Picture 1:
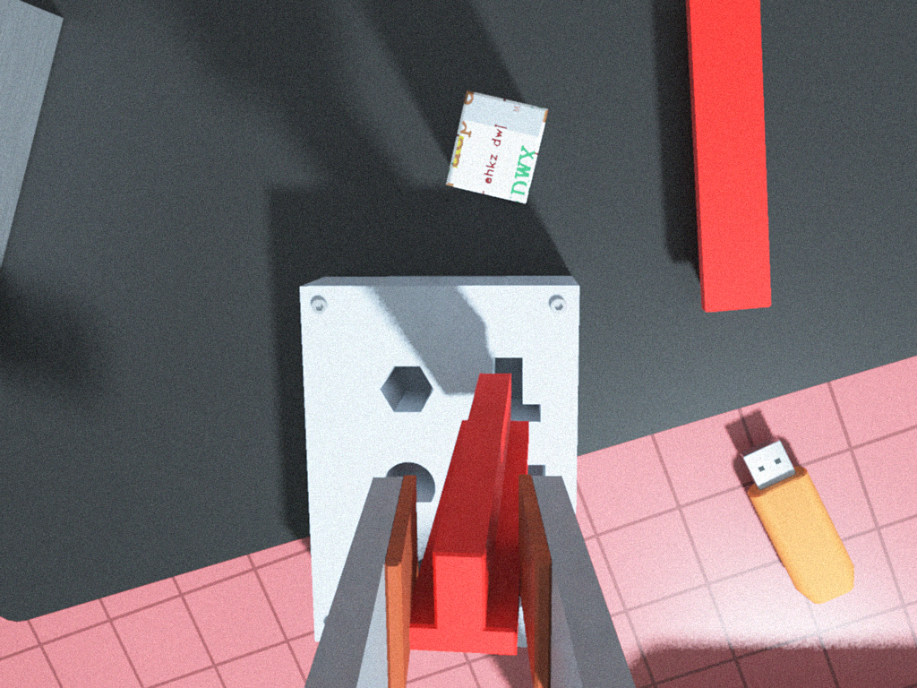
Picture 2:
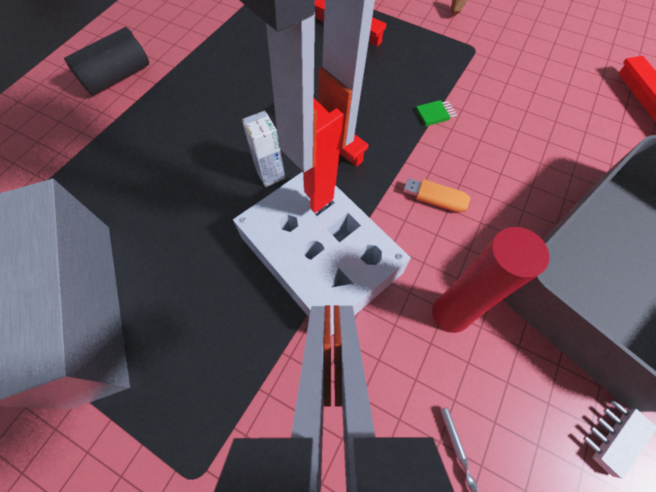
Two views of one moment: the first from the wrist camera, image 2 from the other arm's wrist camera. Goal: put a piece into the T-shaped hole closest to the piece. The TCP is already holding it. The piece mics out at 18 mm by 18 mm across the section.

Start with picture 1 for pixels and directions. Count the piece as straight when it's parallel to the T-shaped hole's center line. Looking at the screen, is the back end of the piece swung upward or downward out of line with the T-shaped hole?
downward
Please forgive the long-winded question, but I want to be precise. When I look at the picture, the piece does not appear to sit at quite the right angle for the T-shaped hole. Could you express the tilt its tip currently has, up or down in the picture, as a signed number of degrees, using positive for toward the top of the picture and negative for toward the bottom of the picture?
+6°
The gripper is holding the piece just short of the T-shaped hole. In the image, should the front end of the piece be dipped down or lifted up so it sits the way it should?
down
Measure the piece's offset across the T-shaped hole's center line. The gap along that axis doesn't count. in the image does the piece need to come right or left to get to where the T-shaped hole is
right
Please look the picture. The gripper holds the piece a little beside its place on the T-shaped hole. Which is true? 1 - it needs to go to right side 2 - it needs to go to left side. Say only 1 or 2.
1
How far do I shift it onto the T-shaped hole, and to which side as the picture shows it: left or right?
3.1 mm to the right
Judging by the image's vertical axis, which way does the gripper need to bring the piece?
Up
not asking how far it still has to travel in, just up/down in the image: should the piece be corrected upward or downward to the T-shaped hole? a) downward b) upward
b
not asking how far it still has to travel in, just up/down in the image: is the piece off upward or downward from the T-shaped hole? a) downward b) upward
a
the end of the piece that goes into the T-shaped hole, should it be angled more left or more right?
left
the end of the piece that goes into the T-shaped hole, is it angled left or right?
right
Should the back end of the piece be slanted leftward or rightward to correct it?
It should be slanted rightward.
